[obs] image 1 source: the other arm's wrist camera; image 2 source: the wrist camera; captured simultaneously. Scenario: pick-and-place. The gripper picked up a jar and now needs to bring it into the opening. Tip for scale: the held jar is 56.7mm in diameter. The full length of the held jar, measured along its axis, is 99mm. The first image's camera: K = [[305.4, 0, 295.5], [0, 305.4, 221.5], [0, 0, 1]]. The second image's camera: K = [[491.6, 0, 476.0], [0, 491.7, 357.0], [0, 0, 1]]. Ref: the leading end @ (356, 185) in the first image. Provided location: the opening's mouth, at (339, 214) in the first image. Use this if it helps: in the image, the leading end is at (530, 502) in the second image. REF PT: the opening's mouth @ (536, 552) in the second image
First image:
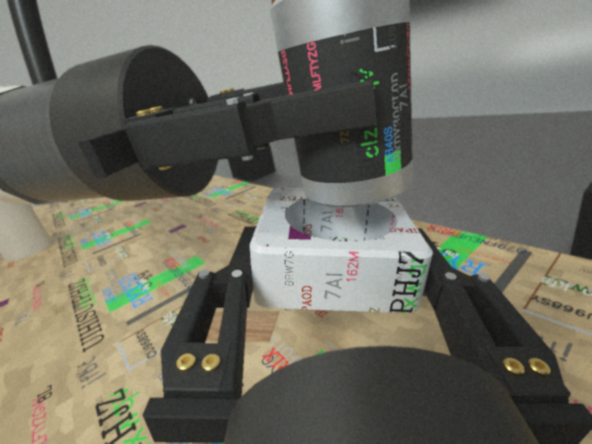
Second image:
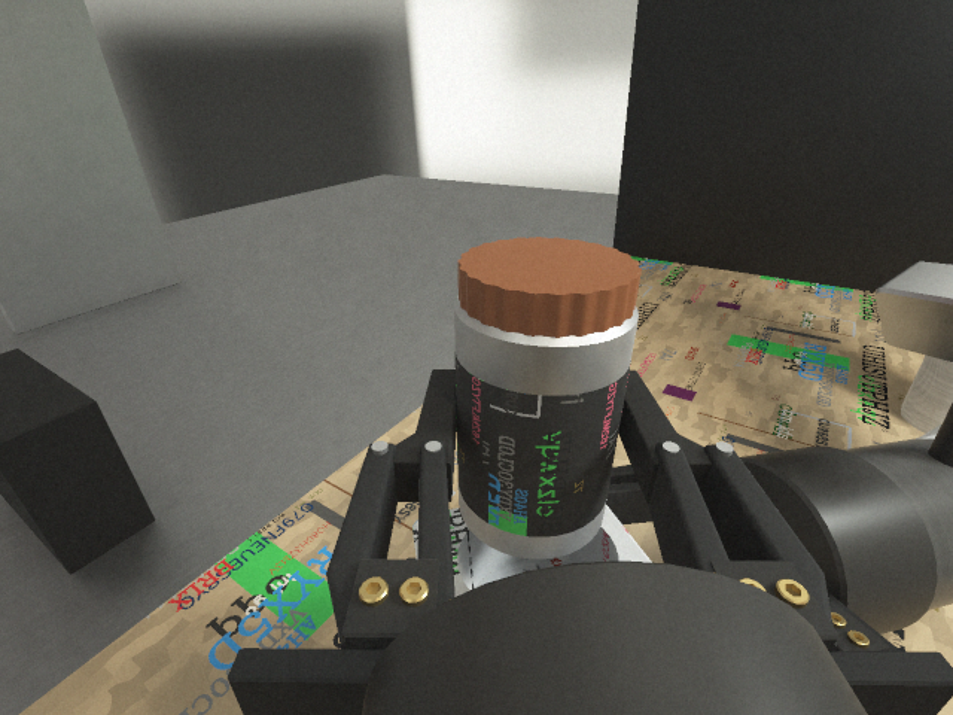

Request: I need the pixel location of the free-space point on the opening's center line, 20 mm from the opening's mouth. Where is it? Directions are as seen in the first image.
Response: (342, 180)

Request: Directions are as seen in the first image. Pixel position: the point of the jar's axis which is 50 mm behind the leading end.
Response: (345, 85)

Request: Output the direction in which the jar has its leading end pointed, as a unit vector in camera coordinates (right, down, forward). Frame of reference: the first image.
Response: [0.19, 0.88, 0.44]

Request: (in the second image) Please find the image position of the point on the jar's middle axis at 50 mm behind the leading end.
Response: (537, 397)

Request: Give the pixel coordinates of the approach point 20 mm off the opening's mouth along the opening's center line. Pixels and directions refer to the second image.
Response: (534, 509)

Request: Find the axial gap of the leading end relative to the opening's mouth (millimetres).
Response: 17.6 mm

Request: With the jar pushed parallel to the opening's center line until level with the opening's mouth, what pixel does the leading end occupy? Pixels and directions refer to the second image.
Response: (531, 539)

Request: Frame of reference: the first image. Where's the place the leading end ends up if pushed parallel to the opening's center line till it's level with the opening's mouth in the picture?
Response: (353, 215)

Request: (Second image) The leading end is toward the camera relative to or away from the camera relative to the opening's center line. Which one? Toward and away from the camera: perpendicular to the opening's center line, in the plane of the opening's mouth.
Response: away

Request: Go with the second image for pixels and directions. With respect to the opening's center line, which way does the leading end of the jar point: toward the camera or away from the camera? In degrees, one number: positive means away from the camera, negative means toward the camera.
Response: 10

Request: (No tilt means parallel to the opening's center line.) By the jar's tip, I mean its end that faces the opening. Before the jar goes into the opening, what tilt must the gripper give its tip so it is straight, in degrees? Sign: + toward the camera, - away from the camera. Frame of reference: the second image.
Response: +10°
